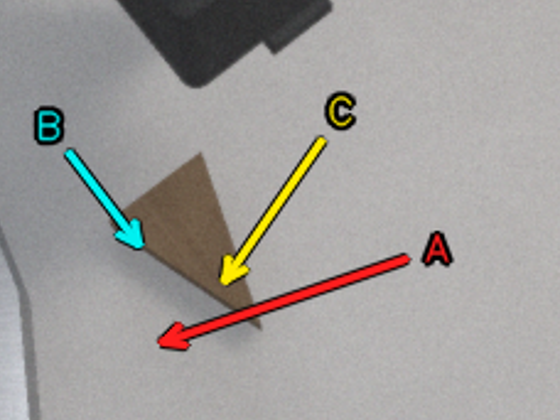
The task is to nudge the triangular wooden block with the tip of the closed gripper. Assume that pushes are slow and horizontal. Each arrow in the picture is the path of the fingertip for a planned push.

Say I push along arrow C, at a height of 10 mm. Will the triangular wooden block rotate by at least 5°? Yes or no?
Yes

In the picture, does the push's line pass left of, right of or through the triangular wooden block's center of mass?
Right of it

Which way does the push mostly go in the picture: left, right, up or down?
down

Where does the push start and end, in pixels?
From [321, 141] to [225, 280]
